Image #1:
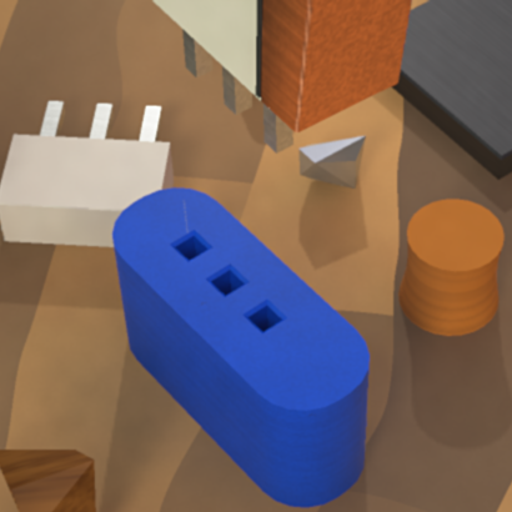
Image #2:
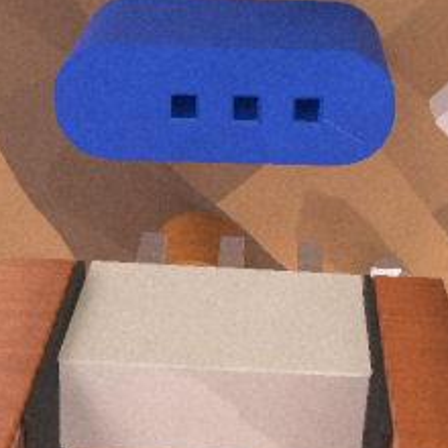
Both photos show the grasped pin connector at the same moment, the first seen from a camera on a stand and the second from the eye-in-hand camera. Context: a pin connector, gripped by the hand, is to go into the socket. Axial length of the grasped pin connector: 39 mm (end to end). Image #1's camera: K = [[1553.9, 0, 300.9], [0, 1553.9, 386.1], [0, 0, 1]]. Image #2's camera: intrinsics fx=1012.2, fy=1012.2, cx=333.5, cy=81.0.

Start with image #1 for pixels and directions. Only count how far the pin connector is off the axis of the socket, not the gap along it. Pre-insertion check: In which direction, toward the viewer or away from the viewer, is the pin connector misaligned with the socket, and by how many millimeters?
Away from the viewer, 2.8 mm

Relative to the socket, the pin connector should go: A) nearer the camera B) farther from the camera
A

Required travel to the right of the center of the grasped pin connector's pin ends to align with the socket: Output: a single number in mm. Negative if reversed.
-4.0

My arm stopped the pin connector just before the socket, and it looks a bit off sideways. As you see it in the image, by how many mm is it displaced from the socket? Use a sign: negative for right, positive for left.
-4.0 mm

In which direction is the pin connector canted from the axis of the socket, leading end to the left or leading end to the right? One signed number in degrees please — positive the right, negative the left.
-0.3

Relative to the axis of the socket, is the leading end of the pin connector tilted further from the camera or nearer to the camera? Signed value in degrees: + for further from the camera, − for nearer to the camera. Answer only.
0.0
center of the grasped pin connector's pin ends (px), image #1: [238, 105]
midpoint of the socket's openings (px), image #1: [227, 280]
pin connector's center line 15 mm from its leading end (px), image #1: [235, 40]
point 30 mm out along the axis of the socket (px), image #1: [220, 174]
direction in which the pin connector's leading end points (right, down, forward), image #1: [0.00, 0.59, 0.80]
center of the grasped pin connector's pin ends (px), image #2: [232, 247]
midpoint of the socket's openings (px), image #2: [245, 109]
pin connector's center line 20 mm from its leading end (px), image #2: [223, 321]
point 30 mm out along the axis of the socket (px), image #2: [237, 178]
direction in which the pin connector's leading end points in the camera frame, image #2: [-0.04, -0.36, 0.93]
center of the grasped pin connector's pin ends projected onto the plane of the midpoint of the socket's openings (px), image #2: [244, 132]
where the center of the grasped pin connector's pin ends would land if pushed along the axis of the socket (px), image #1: [246, 268]
